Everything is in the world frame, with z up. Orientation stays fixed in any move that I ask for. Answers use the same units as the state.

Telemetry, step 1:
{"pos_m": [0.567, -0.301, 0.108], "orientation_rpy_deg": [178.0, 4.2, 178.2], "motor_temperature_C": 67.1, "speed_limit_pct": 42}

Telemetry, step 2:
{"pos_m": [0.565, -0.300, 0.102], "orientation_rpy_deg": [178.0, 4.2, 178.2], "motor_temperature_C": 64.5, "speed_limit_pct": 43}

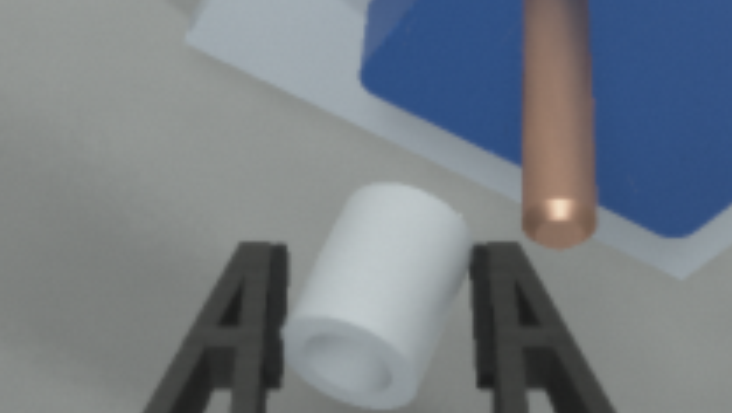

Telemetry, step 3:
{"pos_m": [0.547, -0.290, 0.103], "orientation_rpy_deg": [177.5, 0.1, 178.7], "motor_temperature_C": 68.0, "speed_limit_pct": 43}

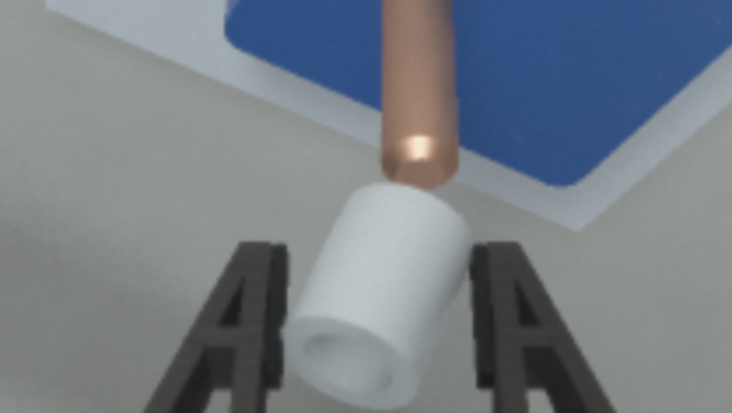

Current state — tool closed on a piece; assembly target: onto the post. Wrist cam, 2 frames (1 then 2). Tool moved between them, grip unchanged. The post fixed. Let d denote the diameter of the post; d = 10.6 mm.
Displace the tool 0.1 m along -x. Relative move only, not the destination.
[-0.100, 0.000, 0.000]
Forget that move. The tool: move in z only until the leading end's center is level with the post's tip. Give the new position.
[0.547, -0.290, 0.090]
